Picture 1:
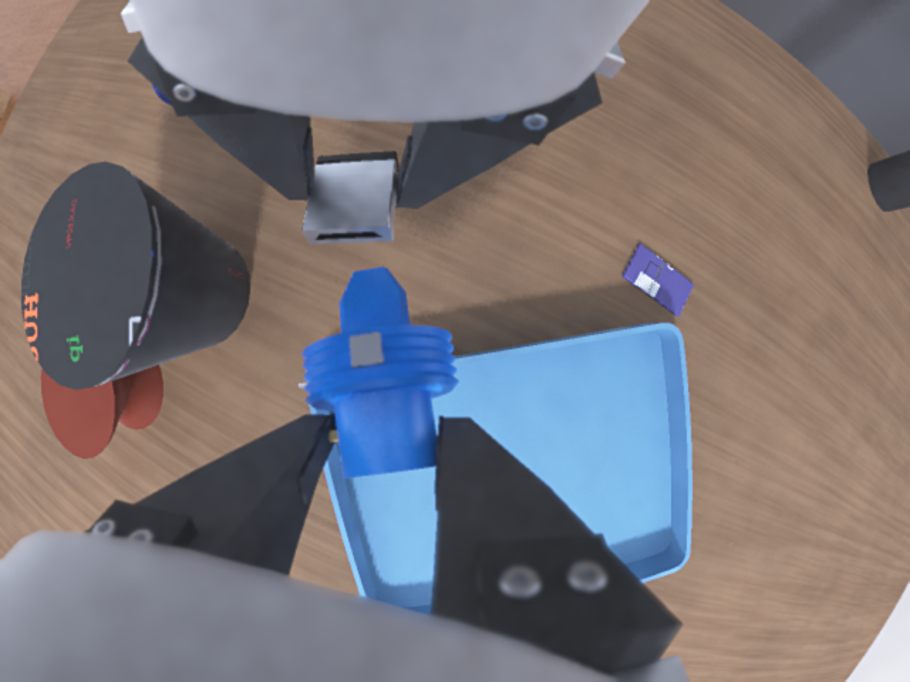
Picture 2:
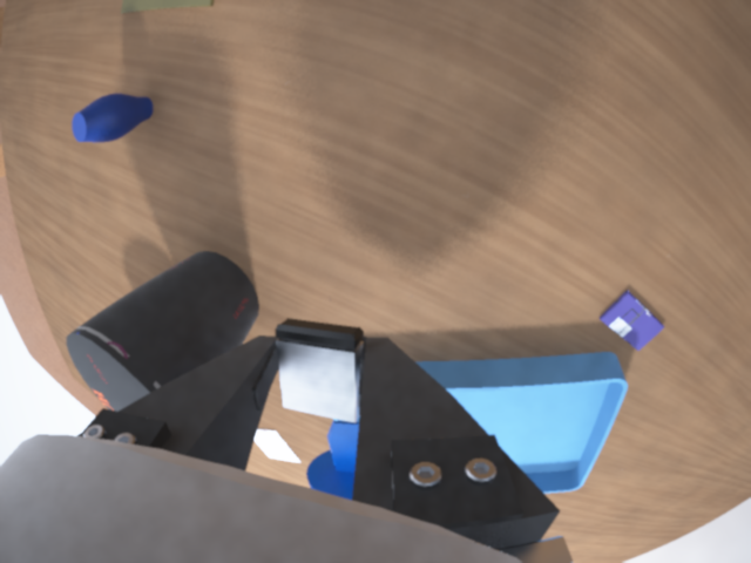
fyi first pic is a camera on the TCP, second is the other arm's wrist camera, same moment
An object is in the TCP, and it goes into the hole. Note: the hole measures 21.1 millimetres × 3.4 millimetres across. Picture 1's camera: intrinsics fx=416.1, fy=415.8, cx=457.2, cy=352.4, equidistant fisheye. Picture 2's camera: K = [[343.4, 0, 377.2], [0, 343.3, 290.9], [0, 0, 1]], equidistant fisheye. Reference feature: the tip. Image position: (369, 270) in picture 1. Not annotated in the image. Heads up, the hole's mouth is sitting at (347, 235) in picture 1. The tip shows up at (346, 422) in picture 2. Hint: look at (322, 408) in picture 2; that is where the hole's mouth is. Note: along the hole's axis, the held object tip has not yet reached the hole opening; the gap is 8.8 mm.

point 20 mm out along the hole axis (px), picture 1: (339, 298)
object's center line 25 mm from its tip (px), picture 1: (376, 351)
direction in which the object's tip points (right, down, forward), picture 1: [-0.16, -0.95, 0.26]
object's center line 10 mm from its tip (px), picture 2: (350, 444)
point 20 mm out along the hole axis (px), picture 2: (325, 451)
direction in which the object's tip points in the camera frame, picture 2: [-0.13, -0.96, -0.23]
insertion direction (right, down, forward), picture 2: [0.02, -0.96, -0.28]
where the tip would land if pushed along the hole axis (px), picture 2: (345, 402)
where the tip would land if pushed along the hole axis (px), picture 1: (371, 244)

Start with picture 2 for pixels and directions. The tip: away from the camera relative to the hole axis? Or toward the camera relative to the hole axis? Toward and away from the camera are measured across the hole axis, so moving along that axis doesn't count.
away

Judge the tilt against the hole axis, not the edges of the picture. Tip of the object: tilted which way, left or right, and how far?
8° to the left

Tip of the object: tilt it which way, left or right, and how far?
8° to the right

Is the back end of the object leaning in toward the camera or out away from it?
toward

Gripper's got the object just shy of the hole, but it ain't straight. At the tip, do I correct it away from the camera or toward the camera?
Toward

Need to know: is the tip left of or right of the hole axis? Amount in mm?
7.9 mm right

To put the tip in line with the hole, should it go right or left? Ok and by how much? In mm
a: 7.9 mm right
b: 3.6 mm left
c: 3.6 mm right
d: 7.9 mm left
d

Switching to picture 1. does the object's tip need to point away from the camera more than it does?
no
